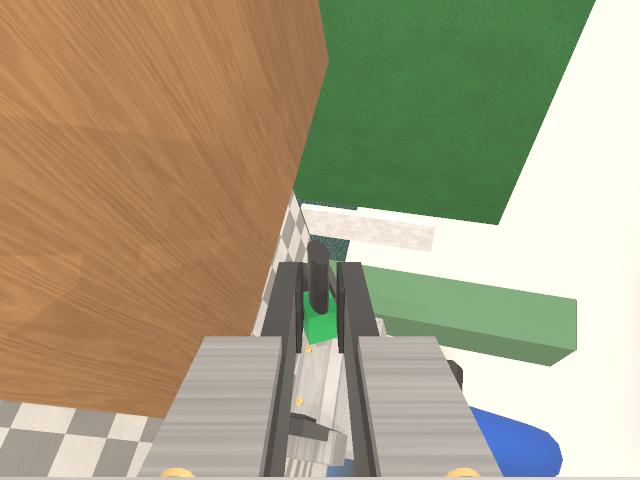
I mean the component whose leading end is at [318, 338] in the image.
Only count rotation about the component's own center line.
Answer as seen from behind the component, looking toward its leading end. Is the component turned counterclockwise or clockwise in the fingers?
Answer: counterclockwise
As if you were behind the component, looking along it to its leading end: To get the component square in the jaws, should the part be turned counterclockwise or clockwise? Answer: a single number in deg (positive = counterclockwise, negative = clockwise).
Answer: -18
